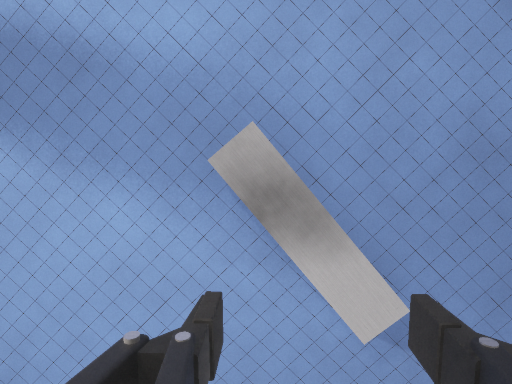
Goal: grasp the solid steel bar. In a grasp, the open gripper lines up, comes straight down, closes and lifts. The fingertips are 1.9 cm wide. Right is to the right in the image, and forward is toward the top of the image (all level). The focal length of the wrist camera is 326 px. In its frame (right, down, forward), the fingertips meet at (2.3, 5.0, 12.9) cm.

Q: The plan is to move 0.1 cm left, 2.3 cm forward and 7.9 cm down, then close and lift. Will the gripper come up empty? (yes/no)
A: yes

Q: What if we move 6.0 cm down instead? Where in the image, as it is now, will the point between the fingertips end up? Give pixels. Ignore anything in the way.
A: (300, 266)

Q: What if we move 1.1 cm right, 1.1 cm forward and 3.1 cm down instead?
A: (329, 266)

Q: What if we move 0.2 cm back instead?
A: (314, 324)

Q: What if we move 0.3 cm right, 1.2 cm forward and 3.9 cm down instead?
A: (310, 258)

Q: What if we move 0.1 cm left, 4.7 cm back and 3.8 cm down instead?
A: (301, 367)

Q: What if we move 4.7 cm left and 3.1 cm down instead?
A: (211, 285)

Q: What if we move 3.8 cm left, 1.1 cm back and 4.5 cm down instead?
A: (232, 295)
